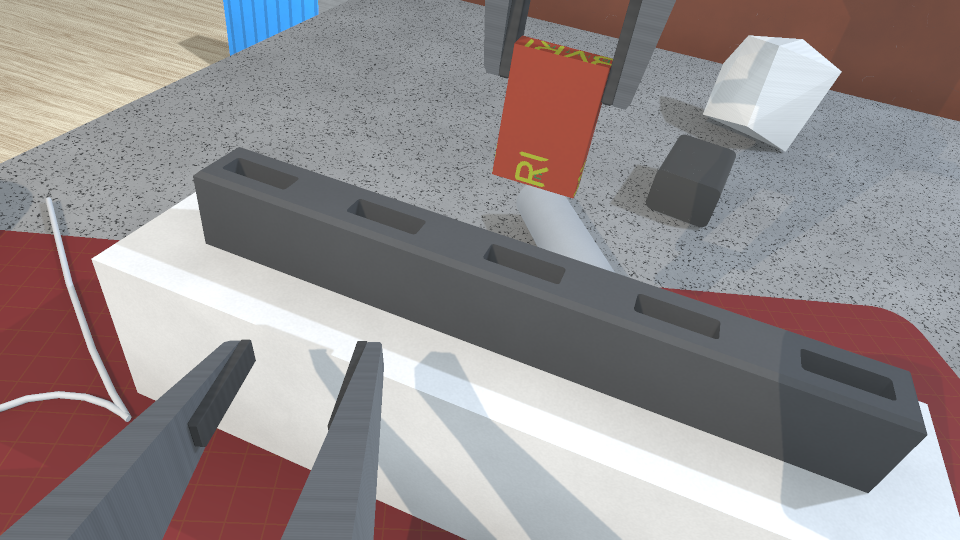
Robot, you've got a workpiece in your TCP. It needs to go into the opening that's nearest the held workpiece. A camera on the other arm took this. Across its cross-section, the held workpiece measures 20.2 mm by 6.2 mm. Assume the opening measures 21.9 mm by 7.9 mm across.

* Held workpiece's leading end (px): (535, 180)
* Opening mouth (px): (524, 263)
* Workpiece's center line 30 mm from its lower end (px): (563, 55)
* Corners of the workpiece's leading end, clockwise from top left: (499, 162), (578, 186), (573, 198), (491, 174)
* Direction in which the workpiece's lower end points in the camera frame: [-0.14, 0.77, 0.63]
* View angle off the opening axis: 53°
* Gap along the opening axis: 27.6 mm
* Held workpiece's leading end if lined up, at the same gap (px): (545, 175)
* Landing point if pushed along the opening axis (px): (515, 269)
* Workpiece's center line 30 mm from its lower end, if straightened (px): (563, 55)
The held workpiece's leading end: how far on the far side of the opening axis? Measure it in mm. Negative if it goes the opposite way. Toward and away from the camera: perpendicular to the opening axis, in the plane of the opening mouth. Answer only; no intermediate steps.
-3.4
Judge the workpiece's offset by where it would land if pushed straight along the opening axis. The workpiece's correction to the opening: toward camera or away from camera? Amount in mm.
Away from camera, 3.4 mm.
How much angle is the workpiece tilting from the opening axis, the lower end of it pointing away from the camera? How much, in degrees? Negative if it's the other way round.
0
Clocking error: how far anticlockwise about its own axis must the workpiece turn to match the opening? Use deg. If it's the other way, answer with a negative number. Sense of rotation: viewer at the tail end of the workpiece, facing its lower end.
-1
